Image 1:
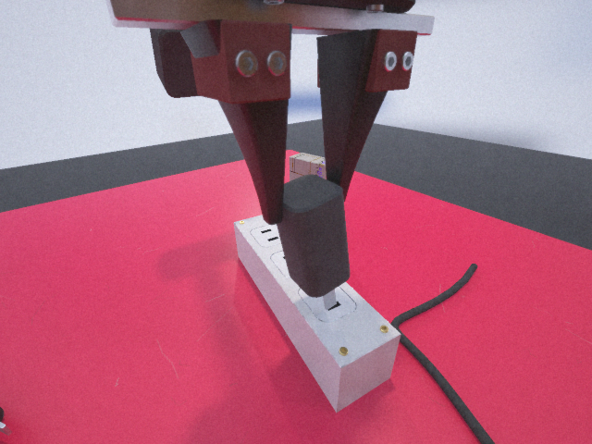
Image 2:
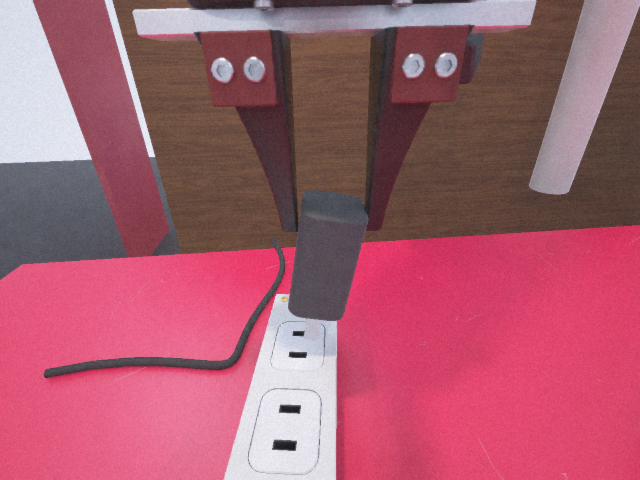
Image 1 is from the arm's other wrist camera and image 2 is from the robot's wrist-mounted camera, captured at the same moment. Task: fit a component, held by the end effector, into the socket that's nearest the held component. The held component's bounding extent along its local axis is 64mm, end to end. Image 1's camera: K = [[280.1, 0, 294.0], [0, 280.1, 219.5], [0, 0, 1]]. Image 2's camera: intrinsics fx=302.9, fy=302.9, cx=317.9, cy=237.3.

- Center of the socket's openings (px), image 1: (326, 298)
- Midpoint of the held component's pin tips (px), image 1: (323, 298)
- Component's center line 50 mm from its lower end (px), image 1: (309, 219)
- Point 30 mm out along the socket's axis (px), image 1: (328, 253)
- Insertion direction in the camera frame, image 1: [0.02, 0.87, 0.48]
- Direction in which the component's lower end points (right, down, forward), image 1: [0.17, 0.82, 0.54]
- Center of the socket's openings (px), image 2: (299, 343)
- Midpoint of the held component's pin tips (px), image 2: (310, 328)
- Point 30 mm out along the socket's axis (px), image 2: (295, 293)
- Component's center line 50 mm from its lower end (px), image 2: (328, 237)
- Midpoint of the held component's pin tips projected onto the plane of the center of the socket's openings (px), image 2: (311, 337)
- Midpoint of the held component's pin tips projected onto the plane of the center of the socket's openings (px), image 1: (322, 306)

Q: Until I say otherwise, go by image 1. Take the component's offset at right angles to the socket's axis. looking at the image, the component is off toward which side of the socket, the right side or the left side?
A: the left side

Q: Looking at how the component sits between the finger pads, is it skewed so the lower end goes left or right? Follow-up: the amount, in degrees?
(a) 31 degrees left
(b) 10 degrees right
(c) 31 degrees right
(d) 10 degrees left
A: b

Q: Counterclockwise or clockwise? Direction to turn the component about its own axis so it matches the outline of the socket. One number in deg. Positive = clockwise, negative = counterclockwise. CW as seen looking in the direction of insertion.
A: +3

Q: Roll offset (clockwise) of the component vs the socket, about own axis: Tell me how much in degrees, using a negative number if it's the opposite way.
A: -3

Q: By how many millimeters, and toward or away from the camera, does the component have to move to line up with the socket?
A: 6.5 mm away from the camera.

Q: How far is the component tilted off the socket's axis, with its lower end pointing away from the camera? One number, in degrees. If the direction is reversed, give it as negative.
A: +5

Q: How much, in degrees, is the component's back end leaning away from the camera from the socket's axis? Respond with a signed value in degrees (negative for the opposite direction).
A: -5

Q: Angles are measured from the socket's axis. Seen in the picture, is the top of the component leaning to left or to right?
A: left

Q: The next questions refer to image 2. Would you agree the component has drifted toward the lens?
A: No

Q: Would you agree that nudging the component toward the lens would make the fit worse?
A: No
